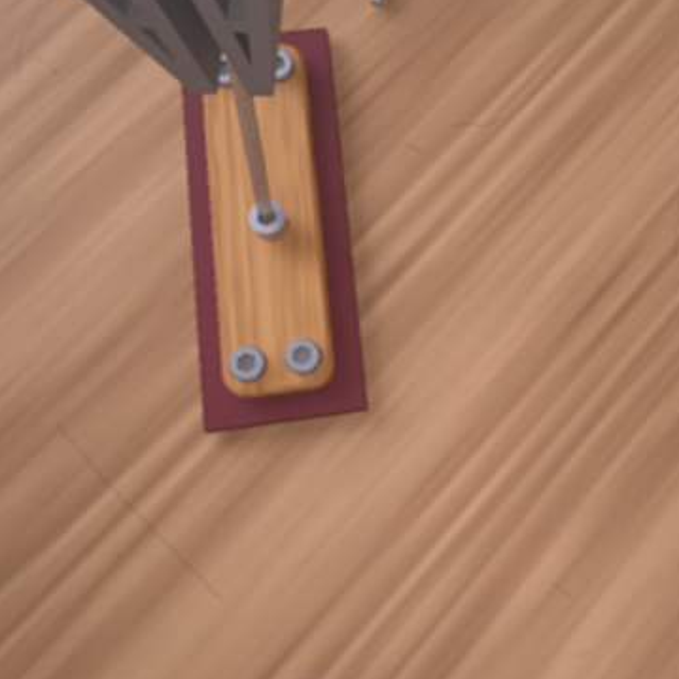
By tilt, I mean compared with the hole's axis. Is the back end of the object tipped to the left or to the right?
right
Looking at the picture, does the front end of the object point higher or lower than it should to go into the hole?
lower
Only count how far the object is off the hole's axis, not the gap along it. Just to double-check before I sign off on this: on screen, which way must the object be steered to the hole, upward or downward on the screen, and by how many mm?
Downward, 1.3 mm
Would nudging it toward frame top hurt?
Yes
